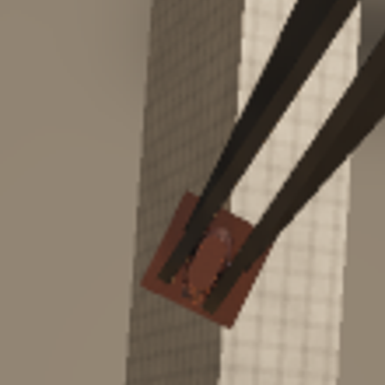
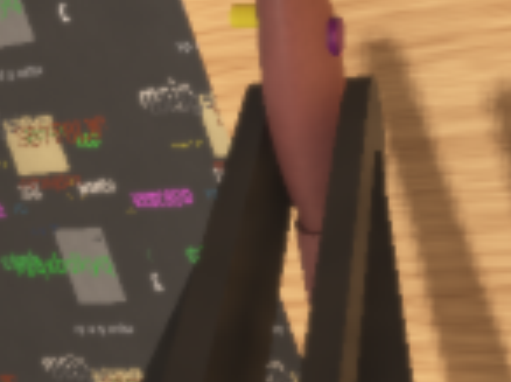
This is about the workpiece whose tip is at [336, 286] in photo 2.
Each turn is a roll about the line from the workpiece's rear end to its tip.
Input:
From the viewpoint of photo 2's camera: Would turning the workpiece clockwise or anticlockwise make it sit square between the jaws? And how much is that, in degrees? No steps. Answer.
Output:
Anticlockwise, 8 degrees
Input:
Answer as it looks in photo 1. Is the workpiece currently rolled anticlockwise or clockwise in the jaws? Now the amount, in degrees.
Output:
Anticlockwise, 8 degrees
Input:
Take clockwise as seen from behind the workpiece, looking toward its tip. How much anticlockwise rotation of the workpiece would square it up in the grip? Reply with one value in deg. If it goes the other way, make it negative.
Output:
8
